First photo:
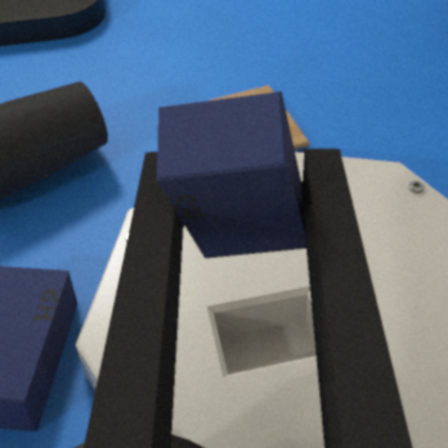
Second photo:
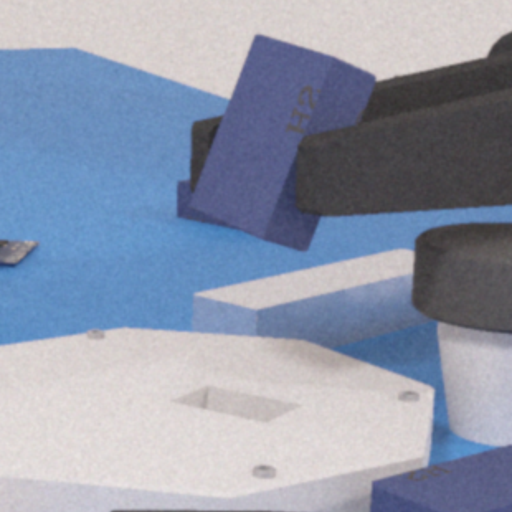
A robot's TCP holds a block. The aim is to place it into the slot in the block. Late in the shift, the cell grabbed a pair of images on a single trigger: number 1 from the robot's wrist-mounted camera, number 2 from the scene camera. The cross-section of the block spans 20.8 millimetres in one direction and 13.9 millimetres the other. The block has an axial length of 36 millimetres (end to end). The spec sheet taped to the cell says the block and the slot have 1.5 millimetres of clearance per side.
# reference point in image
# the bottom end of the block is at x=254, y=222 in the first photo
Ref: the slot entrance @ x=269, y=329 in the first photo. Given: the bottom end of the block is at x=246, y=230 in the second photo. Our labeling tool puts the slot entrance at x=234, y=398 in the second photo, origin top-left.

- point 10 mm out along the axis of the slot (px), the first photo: x=270, y=303
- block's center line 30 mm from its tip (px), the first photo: x=227, y=152
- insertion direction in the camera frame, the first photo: [0.02, 0.75, 0.66]
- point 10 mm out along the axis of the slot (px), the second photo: x=236, y=351
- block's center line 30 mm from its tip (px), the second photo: x=304, y=84
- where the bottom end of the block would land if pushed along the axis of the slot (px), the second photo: x=241, y=404
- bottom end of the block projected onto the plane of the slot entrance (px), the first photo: x=255, y=323
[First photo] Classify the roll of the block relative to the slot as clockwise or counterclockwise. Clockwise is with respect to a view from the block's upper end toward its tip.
clockwise
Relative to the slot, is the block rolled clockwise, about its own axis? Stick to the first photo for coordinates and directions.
yes
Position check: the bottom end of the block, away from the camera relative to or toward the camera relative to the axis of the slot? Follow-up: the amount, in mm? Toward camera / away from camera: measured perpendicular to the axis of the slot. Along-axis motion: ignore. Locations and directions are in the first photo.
away, 1.4 mm
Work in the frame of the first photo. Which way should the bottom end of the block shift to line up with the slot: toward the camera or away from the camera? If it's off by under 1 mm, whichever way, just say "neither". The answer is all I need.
toward
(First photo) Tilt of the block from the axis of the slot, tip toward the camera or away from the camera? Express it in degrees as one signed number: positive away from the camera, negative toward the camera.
19
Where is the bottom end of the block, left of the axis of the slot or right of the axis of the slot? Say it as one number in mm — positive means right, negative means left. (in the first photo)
-3.5
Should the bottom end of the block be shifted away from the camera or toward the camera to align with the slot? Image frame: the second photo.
away
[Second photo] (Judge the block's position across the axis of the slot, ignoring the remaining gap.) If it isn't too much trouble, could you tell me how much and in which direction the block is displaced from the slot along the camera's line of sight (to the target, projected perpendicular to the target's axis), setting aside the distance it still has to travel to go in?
3.5 mm toward the camera
